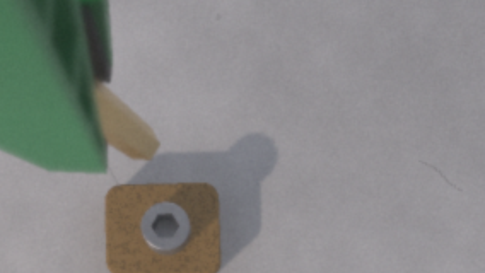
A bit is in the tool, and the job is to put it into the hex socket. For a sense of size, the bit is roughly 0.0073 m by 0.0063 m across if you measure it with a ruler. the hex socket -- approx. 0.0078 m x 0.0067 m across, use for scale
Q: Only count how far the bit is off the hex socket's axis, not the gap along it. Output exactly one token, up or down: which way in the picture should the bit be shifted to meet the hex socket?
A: down

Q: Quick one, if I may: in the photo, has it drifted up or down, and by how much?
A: Up, 3.6 mm

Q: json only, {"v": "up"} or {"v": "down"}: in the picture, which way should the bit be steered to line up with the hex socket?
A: {"v": "down"}

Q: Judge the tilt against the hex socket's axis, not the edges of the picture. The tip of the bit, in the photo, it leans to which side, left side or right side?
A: right

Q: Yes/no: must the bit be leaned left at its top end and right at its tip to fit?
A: no

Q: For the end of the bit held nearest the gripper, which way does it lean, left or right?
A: left

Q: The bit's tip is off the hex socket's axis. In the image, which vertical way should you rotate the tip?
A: Down

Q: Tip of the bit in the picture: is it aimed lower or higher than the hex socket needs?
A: higher

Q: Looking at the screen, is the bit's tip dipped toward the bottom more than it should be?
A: No
